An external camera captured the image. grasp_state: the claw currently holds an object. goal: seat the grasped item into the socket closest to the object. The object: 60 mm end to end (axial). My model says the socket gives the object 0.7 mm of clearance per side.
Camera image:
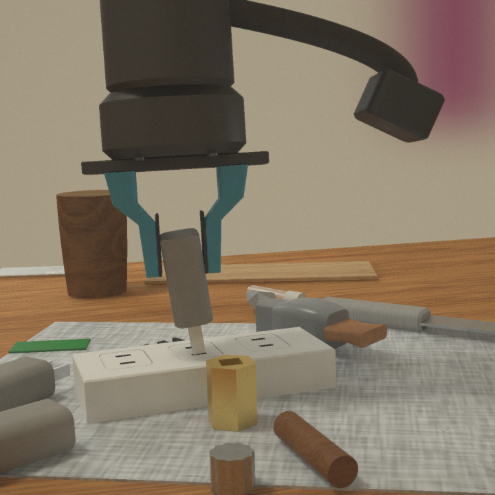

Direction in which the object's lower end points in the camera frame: [0.15, 0.97, 0.20]
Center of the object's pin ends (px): (198, 349)
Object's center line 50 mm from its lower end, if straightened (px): (194, 251)
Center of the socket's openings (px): (195, 350)

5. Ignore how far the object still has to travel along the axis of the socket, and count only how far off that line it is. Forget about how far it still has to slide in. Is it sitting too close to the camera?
Yes

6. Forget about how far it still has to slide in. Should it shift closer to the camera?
No
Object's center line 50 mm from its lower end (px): (181, 253)
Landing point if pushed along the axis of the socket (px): (198, 352)

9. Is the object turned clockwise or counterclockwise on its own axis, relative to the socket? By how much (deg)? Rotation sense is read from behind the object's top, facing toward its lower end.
Clockwise, 10 degrees
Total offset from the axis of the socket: 5 mm
